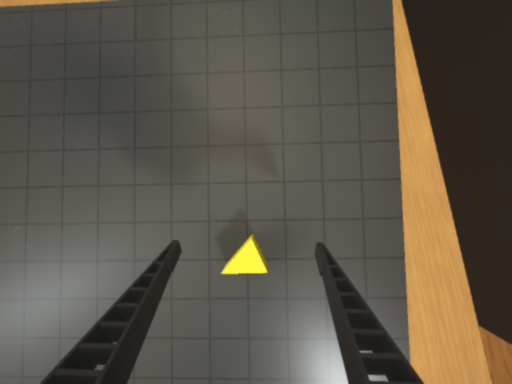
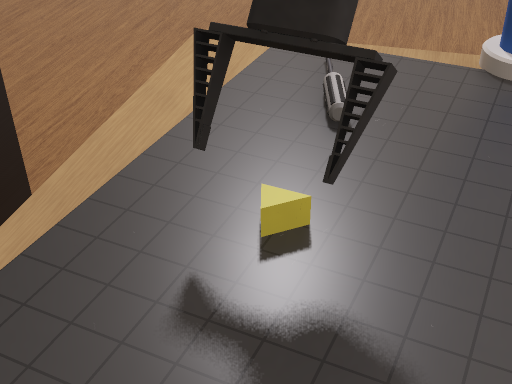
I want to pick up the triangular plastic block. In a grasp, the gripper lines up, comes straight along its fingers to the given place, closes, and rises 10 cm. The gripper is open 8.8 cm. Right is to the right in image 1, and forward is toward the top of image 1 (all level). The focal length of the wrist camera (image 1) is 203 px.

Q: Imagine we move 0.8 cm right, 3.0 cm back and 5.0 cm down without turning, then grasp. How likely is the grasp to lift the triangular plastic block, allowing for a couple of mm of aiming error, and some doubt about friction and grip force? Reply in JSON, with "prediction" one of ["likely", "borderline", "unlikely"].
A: {"prediction": "likely"}

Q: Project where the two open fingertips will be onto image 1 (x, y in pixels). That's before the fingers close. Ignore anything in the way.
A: (210, 266) and (309, 268)

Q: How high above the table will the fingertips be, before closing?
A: 0.9 cm
